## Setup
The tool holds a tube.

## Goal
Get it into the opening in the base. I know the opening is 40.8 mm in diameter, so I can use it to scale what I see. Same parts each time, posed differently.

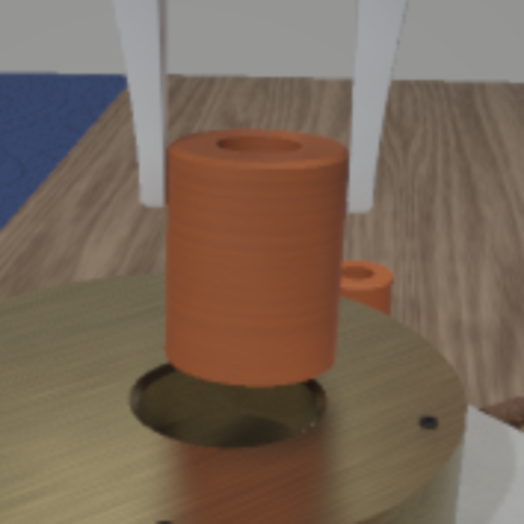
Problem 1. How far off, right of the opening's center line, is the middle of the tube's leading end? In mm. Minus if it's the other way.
+5.0

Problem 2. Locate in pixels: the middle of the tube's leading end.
(250,352)

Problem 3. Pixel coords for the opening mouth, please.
(227,396)

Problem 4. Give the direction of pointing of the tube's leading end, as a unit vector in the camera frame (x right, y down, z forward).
[-0.01, 0.94, 0.35]

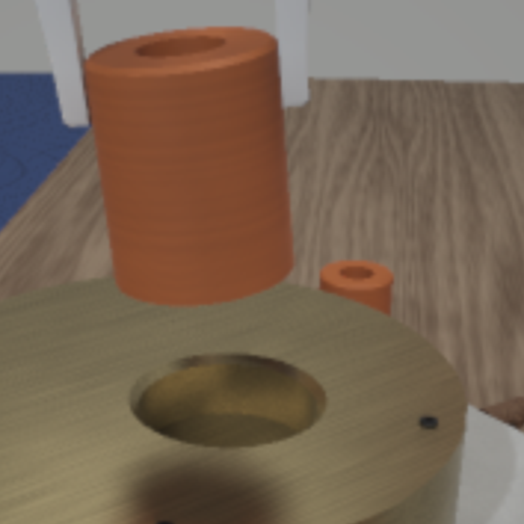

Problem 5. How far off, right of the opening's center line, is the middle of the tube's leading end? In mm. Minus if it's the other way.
-5.2

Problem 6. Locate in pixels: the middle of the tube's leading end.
(204,269)

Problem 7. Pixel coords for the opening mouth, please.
(227,396)

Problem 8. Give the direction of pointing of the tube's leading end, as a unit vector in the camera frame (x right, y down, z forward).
[0.11, 0.90, 0.42]

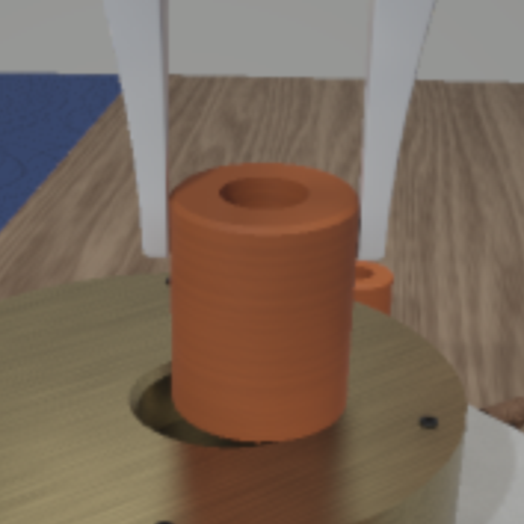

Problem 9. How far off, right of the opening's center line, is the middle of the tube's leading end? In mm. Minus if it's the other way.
+7.2

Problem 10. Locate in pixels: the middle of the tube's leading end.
(259,394)

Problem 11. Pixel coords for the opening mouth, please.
(227,396)

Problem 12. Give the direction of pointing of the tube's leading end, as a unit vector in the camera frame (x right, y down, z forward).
[0.02, 0.88, 0.47]

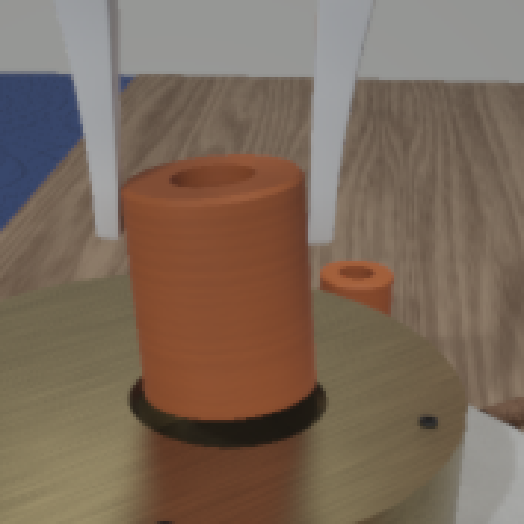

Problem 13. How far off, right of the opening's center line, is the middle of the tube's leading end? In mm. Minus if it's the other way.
+0.5

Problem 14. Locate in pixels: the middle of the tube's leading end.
(229,381)

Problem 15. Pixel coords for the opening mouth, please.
(227,396)

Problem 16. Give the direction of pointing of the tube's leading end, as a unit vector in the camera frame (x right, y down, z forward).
[0.10, 0.92, 0.37]

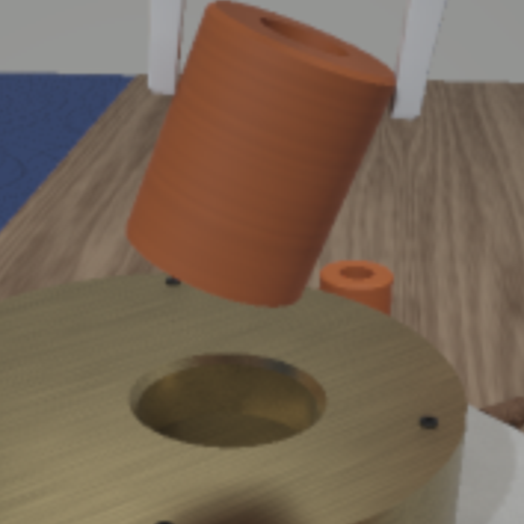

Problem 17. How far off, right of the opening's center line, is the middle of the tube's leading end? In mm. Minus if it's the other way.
-2.9

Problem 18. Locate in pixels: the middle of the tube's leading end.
(214,259)

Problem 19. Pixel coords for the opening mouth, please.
(227,396)

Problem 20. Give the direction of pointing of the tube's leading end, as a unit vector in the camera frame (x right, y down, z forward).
[-0.34, 0.85, 0.41]

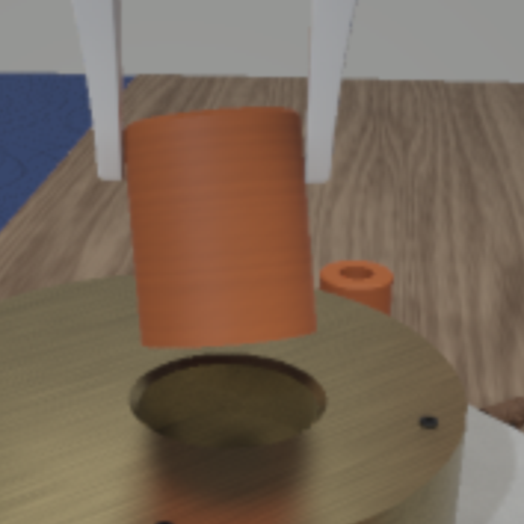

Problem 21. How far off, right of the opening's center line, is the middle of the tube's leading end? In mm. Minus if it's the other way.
+0.2

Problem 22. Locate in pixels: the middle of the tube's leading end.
(228,336)

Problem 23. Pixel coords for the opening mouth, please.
(227,396)

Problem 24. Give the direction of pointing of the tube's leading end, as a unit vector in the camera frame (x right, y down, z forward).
[0.09, 0.99, 0.09]
